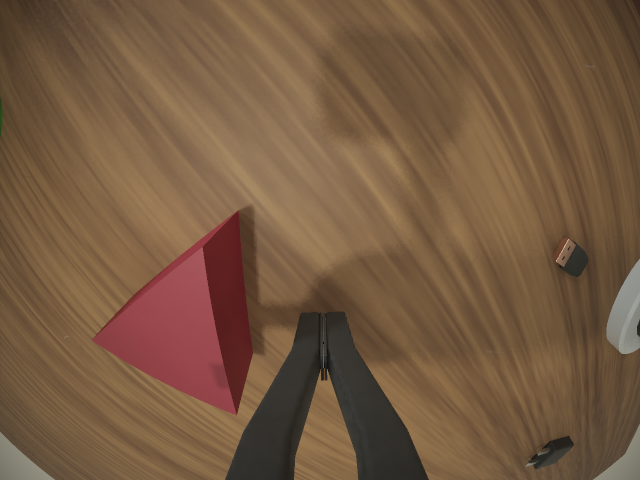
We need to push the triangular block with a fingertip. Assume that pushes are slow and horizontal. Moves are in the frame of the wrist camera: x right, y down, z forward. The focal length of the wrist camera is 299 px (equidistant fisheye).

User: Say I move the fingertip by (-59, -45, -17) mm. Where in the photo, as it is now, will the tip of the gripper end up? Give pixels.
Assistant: (180, 221)

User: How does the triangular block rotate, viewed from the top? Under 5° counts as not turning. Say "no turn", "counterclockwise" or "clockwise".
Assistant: counterclockwise
